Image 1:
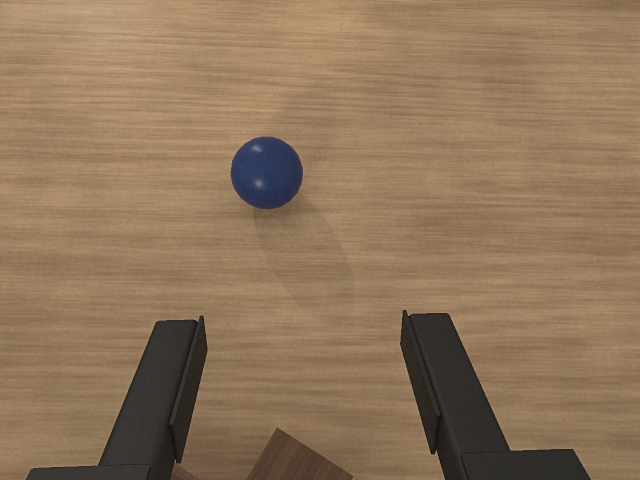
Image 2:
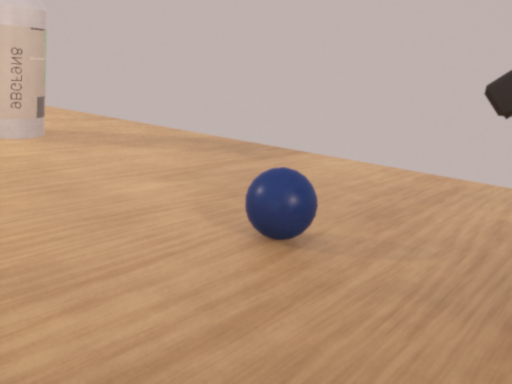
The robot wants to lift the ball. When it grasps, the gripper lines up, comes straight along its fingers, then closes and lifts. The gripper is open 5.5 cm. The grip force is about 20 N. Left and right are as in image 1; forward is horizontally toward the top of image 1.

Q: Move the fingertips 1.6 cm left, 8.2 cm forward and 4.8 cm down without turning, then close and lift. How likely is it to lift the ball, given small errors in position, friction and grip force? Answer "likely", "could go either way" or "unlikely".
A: likely

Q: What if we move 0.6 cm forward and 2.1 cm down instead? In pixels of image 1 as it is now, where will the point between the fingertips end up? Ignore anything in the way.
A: (304, 328)

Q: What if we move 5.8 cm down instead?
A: (304, 366)
